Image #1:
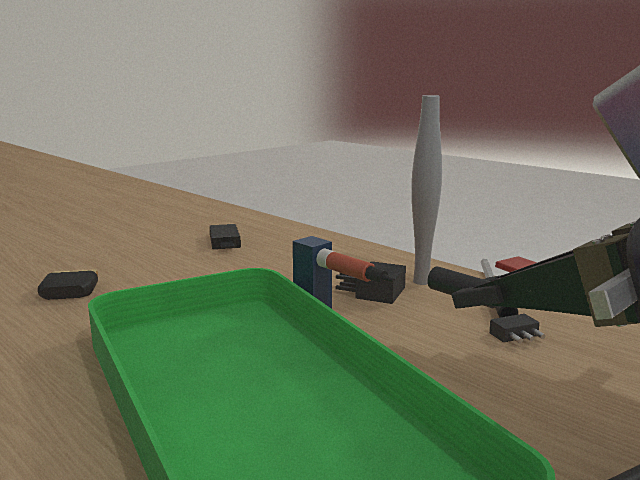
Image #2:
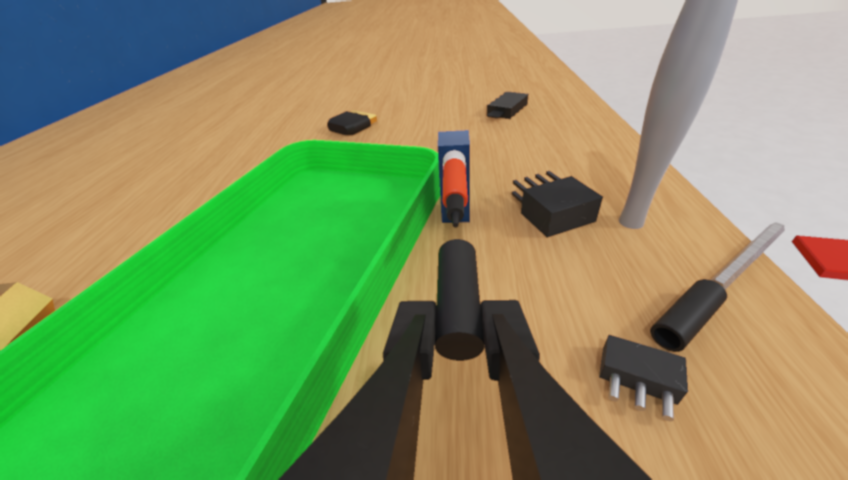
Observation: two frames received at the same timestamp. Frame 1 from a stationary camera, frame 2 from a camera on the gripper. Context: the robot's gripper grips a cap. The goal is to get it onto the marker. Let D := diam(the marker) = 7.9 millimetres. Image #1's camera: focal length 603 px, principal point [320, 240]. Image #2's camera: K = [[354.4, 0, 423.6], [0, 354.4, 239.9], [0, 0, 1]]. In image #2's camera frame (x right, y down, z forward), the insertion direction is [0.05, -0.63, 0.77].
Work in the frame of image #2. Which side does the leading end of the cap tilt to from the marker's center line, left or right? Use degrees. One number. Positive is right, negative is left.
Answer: 0
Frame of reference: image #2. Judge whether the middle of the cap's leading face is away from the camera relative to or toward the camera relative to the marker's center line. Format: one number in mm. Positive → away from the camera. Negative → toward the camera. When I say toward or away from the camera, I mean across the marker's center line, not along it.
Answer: -9
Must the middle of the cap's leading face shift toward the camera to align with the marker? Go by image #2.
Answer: No
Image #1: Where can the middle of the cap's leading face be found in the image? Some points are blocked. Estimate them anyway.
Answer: [434, 277]
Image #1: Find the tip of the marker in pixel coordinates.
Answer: [393, 280]
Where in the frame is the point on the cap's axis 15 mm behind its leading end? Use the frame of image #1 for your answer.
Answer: [458, 284]
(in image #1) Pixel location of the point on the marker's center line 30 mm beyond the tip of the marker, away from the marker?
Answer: [438, 294]
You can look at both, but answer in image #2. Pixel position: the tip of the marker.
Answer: [455, 225]
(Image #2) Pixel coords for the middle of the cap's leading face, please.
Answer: [457, 253]
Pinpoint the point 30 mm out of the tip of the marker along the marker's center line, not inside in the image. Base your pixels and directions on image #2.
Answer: [456, 278]
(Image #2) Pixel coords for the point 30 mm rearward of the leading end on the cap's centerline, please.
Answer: [458, 328]
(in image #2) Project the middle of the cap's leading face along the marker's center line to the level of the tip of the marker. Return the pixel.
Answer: [455, 207]
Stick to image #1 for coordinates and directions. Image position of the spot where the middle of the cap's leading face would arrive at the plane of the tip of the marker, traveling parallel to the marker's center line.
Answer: [394, 265]
